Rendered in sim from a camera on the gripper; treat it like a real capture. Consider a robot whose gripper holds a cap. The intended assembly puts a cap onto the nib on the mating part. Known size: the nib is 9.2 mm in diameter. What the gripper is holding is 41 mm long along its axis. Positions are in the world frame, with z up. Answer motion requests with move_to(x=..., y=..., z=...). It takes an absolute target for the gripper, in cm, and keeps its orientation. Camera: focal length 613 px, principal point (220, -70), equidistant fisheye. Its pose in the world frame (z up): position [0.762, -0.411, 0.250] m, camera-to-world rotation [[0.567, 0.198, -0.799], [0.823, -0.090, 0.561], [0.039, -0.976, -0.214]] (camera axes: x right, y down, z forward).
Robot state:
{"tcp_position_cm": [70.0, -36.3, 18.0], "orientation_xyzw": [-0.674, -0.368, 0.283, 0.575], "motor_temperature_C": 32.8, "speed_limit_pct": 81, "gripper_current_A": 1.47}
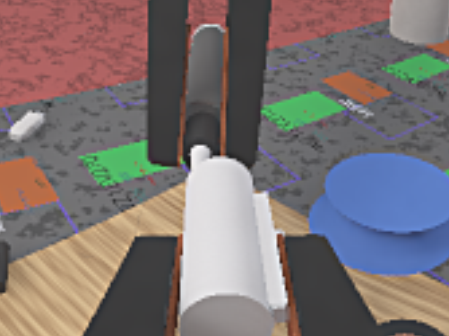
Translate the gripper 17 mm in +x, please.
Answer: move_to(x=71.7, y=-36.3, z=18.0)
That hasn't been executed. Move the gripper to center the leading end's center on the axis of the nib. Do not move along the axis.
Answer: move_to(x=69.8, y=-36.7, z=17.8)
